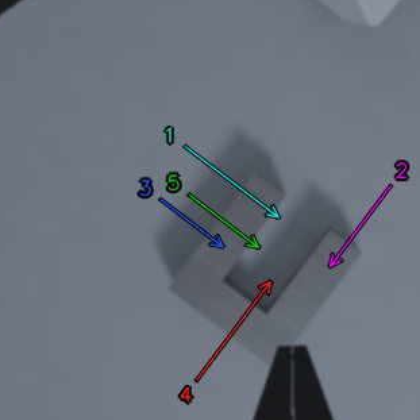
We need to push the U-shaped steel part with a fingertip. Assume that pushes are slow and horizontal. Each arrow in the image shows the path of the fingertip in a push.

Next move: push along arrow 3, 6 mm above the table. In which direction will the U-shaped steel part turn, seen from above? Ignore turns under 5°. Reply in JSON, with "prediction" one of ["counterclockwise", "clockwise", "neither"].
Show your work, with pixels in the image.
The push goes from (160, 199) to (222, 246).
In the image, it goes mostly right.
The center of mass is at (260, 274).
The push's line passes through the center of mass.
Pushing right, through the center of mass, slides it with almost no turn.
Answer: {"prediction": "neither"}
